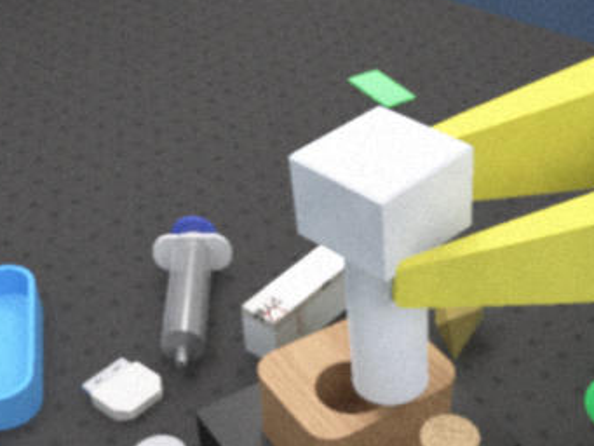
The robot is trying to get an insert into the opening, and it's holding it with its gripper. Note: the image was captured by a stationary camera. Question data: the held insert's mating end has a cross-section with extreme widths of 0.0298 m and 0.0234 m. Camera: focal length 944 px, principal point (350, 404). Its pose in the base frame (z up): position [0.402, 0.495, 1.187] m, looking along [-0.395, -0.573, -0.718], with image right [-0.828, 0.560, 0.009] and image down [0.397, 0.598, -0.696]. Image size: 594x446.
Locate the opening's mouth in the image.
(352, 386)
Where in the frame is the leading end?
(390, 379)
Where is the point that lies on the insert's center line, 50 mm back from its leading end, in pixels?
(386, 279)
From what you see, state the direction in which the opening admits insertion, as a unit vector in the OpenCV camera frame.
[-0.01, 0.70, 0.72]
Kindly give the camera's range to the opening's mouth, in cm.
37.9 cm
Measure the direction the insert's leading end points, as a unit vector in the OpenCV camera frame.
[0.06, 0.70, 0.71]
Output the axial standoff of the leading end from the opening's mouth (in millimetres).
5.4 mm
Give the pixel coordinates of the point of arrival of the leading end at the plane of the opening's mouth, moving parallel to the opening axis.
(390, 389)
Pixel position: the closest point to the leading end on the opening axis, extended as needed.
(352, 376)
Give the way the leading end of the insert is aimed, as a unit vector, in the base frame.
[-0.05, 0.05, -1.00]
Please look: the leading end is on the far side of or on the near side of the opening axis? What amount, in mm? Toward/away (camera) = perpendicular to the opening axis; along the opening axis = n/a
near side, 0.8 mm
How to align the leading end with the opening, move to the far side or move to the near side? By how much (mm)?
far side, 0.8 mm
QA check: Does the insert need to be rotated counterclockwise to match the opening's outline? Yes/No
No
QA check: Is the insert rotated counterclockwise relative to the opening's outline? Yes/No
Yes
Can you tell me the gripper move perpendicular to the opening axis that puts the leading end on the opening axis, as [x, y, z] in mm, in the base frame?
[11.7, -9.7, 0.0]
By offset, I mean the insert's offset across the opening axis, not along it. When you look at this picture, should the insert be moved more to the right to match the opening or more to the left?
left
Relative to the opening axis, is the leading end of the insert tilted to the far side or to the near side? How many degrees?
near side, 0.4°
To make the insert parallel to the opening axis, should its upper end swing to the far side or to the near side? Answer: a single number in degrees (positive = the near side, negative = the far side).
0.4
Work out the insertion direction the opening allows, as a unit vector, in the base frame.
[0.00, 0.00, -1.00]
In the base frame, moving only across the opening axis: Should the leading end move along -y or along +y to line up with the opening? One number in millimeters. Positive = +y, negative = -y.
-9.7
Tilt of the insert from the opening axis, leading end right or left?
right
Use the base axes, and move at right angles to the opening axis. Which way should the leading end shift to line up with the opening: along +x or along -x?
+x
